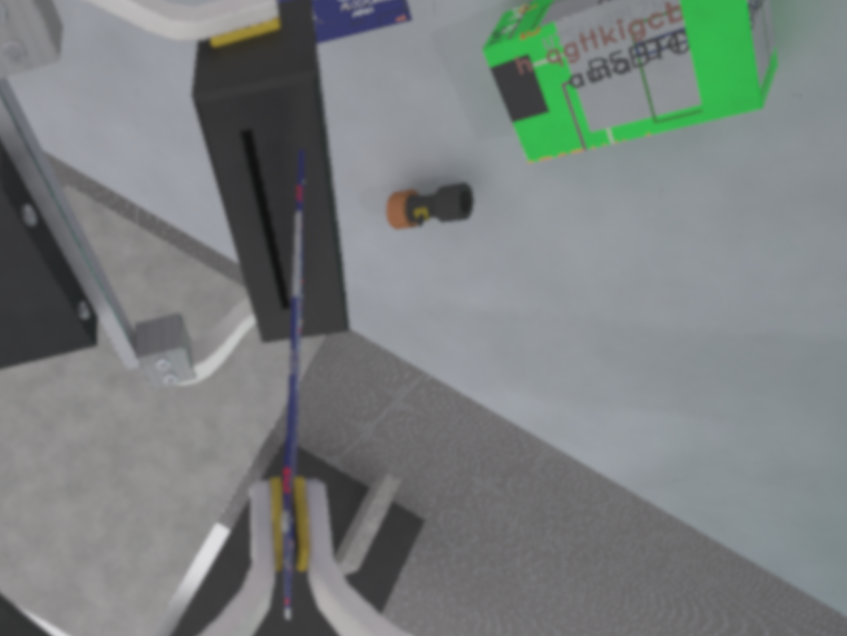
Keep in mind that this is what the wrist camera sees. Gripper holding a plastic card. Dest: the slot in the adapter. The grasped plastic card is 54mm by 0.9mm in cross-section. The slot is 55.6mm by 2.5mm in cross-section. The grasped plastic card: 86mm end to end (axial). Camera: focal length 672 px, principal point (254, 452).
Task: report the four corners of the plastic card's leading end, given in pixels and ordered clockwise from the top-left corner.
(299, 154), (303, 154), (301, 313), (298, 313)
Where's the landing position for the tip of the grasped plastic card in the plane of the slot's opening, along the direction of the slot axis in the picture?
(299, 225)
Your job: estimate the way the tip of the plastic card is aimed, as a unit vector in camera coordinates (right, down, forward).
[0.06, -0.87, 0.48]
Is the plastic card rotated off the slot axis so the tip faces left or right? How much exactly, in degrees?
3° right
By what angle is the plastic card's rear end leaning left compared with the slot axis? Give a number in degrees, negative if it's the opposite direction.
3
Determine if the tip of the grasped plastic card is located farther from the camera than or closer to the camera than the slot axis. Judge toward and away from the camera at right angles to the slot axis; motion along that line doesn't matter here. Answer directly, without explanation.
closer
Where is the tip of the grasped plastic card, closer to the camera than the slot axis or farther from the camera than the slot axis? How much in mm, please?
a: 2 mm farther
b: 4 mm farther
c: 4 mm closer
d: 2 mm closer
d
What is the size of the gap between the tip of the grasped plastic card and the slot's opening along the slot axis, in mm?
7
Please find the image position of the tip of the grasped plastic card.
(300, 244)
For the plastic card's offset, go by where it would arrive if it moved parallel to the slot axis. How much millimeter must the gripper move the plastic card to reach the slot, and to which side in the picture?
8 mm to the left
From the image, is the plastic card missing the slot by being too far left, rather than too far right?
No
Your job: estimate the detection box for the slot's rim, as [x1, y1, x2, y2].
[240, 129, 290, 310]
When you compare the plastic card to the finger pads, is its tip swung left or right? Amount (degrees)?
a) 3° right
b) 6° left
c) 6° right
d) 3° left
c
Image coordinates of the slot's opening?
(268, 232)
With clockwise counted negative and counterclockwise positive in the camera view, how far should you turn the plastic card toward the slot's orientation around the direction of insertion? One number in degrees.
+9°
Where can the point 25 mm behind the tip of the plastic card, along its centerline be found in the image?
(297, 323)
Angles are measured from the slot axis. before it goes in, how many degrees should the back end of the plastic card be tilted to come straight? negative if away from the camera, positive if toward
+5°
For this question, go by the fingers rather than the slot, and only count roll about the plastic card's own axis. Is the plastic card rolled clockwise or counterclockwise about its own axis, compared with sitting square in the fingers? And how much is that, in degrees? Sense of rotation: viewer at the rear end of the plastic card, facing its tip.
3° counterclockwise
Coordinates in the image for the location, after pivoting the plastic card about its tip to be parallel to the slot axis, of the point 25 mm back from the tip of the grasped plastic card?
(304, 317)
